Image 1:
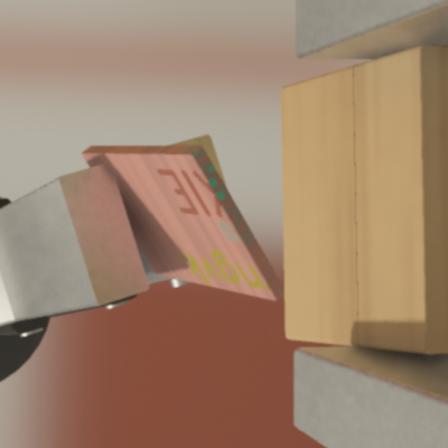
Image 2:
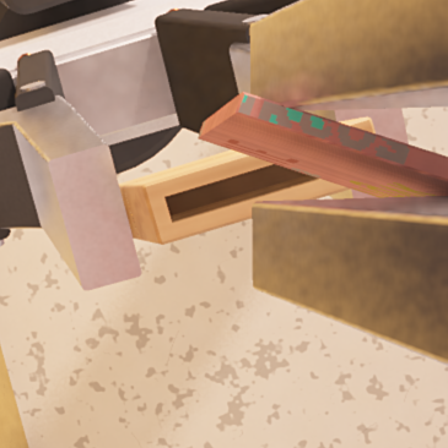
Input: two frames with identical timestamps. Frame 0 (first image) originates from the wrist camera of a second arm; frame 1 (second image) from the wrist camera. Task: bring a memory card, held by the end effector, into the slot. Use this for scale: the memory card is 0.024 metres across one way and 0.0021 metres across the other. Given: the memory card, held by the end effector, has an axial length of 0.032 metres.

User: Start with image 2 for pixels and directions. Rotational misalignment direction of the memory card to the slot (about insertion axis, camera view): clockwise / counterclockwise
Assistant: clockwise
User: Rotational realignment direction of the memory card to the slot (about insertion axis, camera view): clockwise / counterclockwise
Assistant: counterclockwise
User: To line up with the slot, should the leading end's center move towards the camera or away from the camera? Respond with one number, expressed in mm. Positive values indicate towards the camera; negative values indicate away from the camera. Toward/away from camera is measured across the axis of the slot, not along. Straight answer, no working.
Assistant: 0.4
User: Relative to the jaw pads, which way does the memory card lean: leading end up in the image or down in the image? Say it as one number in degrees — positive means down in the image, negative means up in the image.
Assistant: 3
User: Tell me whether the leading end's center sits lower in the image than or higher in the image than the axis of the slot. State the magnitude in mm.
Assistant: higher, 2.0 mm
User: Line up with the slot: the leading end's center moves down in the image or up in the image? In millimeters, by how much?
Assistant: down, 2.0 mm
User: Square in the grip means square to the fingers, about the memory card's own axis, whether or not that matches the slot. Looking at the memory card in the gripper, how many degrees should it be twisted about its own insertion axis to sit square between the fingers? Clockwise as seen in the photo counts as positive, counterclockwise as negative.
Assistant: -20°
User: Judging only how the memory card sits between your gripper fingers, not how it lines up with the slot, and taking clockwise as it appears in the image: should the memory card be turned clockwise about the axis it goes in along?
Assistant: No
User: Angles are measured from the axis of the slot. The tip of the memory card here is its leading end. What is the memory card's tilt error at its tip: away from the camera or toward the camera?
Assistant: The tip is off by 7° away from the camera.
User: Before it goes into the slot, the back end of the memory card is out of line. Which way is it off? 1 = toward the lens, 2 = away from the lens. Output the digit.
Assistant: 1
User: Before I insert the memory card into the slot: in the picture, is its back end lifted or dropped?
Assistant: Lifted
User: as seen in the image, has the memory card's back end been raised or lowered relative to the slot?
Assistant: it's been raised.
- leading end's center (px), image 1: (240, 224)
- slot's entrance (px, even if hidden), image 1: (311, 212)
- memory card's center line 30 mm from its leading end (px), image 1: (129, 211)
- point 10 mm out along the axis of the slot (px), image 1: (265, 217)
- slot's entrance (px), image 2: (265, 181)
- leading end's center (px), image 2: (301, 163)
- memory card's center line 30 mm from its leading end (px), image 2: (366, 146)
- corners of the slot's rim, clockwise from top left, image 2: (164, 196), (358, 138), (367, 165), (172, 223)
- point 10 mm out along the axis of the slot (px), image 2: (290, 180)
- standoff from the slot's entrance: 13.0 mm
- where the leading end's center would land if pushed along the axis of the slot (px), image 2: (267, 165)
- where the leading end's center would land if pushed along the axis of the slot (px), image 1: (298, 219)
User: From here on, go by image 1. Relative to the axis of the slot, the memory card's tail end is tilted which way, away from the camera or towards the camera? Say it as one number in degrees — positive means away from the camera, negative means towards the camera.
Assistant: -3
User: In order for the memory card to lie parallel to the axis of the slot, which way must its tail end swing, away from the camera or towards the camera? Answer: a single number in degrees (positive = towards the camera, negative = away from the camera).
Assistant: -3
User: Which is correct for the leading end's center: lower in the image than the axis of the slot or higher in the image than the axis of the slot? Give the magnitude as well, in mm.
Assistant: lower, 0.7 mm
